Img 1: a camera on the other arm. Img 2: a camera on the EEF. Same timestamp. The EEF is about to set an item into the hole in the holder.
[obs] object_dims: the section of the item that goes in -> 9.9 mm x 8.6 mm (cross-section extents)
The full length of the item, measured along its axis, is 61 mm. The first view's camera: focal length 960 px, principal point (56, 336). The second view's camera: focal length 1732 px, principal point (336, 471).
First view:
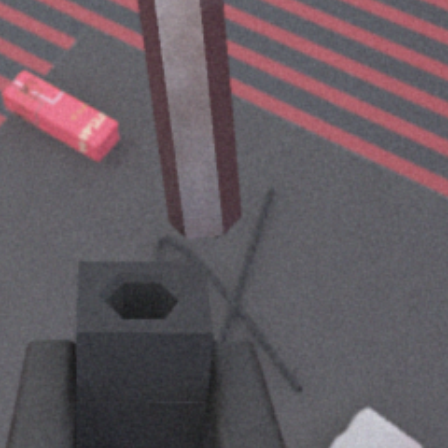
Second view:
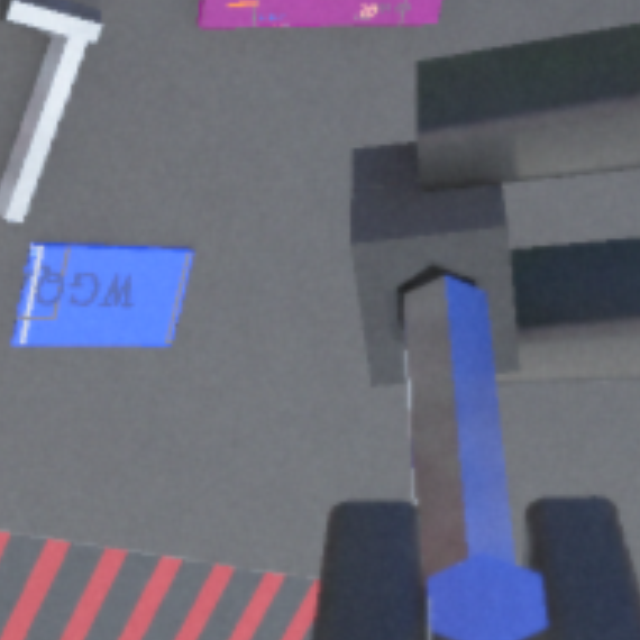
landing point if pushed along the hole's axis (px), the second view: (440, 246)

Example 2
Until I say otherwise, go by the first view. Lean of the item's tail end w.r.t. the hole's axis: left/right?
left

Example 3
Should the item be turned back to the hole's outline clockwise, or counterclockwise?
counterclockwise
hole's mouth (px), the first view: (142, 295)
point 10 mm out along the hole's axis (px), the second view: (440, 357)
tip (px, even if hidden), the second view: (444, 308)
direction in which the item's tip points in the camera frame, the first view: [0.19, 0.77, 0.61]
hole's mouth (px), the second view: (437, 309)
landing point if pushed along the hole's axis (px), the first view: (199, 300)
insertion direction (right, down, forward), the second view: [0.02, -0.60, 0.80]
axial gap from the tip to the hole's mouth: 13.1 mm
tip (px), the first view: (205, 223)
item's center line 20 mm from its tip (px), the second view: (455, 443)
